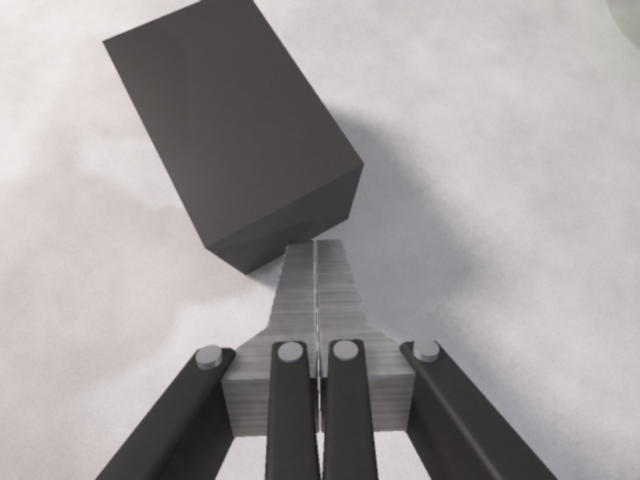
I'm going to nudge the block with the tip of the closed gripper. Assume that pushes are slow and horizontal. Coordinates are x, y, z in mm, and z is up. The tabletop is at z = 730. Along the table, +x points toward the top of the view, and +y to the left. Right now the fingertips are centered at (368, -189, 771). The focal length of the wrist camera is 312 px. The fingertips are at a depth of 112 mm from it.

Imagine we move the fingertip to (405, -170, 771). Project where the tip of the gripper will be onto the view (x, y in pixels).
(265, 165)

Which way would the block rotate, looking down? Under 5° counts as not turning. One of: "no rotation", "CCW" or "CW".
no rotation
